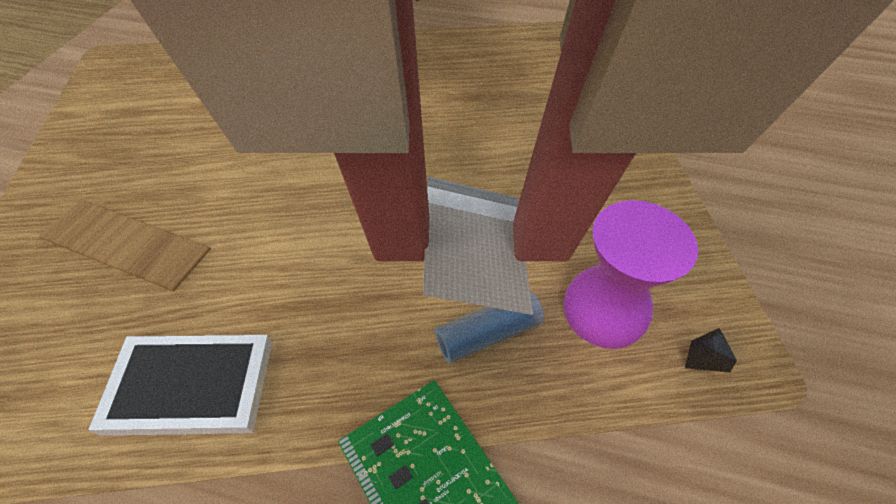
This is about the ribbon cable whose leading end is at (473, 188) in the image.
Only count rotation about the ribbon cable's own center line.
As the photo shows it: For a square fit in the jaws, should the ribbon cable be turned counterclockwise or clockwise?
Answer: Counterclockwise
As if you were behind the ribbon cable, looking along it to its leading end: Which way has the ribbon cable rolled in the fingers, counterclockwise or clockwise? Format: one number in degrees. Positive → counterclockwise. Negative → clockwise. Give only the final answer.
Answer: -17
